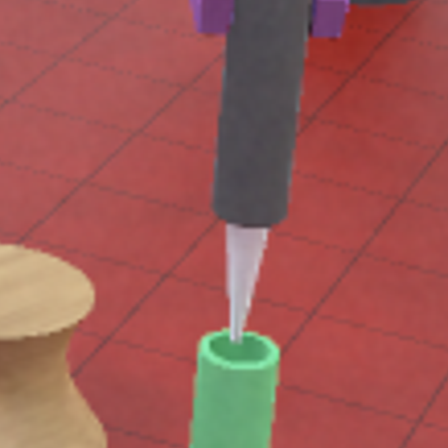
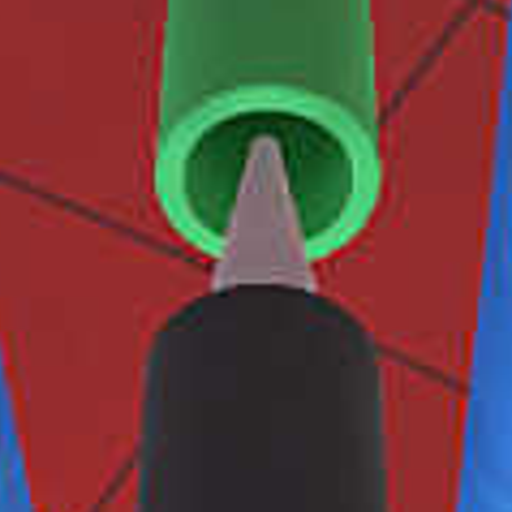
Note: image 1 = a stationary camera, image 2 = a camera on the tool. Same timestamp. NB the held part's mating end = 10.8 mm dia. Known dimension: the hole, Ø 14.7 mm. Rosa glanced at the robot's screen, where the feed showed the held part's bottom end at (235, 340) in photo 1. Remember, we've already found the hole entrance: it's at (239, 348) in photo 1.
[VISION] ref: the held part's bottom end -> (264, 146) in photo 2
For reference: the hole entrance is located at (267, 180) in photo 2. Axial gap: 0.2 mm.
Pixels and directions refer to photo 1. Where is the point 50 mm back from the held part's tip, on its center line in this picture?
(256, 132)
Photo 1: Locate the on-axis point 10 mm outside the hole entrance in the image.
(243, 308)
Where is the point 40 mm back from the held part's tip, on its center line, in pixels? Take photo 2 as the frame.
(262, 443)
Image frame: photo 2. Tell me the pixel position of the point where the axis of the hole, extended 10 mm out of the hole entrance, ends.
(267, 246)
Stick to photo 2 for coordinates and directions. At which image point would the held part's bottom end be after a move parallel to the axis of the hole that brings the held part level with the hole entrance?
(264, 145)
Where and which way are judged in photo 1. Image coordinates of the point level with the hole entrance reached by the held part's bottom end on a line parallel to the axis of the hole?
(235, 341)
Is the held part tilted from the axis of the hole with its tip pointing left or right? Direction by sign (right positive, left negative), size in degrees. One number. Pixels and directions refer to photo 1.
0.0
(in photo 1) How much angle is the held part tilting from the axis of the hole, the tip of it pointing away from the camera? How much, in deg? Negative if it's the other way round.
0.0
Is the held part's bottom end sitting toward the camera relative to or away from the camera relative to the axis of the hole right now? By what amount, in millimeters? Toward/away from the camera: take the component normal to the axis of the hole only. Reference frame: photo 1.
away, 3.5 mm
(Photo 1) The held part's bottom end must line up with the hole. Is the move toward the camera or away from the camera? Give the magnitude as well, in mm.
toward, 3.5 mm
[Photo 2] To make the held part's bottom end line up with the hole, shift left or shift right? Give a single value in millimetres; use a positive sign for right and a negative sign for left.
0.3
